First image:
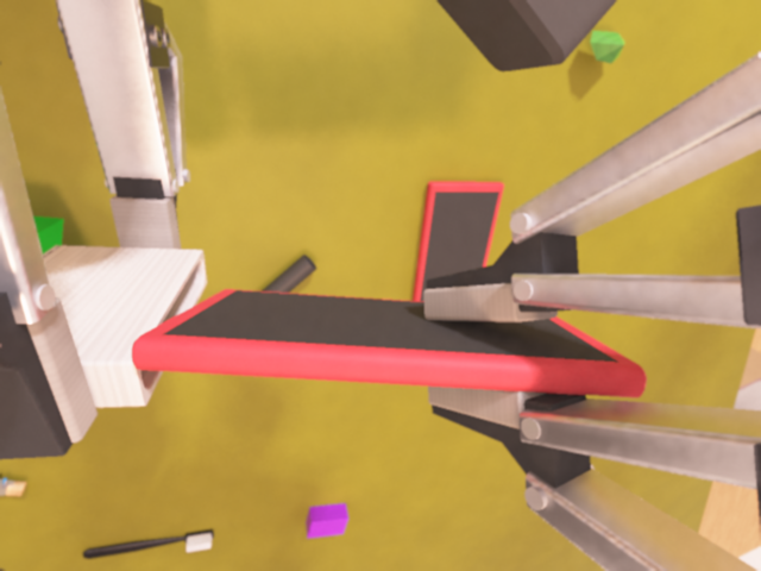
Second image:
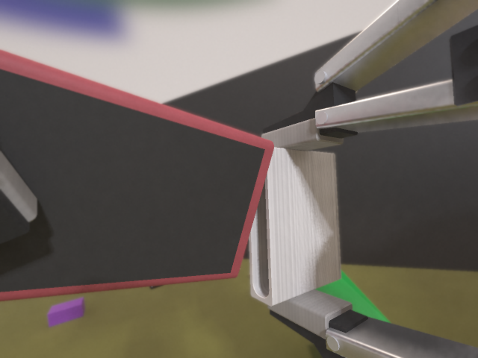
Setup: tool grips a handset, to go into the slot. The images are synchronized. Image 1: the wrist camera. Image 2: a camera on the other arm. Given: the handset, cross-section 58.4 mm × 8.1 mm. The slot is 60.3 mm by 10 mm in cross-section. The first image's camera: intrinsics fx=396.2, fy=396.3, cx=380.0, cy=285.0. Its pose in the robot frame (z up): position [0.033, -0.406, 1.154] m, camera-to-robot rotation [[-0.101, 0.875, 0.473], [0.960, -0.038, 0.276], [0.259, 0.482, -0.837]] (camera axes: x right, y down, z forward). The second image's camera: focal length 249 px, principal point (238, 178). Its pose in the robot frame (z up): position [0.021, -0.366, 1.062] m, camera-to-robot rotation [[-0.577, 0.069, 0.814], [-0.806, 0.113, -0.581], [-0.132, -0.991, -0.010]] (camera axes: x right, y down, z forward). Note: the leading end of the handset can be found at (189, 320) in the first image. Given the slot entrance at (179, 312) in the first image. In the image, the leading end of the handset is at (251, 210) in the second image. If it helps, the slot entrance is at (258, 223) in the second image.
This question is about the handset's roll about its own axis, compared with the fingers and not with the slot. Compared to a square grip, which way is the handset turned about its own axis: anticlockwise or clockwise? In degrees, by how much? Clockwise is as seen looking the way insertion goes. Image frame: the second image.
anticlockwise, 13 degrees

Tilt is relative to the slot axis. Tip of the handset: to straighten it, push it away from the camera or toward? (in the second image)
Toward

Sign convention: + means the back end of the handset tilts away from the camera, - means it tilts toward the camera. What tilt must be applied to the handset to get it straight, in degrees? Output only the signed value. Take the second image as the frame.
+3

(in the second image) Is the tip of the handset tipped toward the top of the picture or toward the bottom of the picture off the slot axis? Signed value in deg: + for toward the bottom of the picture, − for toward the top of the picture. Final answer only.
8

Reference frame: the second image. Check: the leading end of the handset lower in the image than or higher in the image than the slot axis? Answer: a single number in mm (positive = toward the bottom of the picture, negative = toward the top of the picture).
-6

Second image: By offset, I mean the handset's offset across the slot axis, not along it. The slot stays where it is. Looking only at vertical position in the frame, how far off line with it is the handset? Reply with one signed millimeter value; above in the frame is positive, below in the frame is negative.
+6 mm

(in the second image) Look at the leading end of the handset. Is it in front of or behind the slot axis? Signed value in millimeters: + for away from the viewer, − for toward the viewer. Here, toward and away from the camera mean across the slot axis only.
-2

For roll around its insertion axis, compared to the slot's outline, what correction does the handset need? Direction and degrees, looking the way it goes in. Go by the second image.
Counterclockwise 17°

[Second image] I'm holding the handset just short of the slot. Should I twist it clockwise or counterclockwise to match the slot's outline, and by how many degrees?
Counterclockwise, 17 degrees.

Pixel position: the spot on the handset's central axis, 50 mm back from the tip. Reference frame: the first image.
(361, 330)

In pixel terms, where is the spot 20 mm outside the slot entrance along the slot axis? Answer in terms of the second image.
(217, 229)

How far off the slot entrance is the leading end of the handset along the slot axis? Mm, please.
4 mm

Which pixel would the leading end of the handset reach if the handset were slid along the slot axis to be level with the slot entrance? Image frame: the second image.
(259, 209)

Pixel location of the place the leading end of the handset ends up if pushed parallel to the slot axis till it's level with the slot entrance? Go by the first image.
(173, 320)
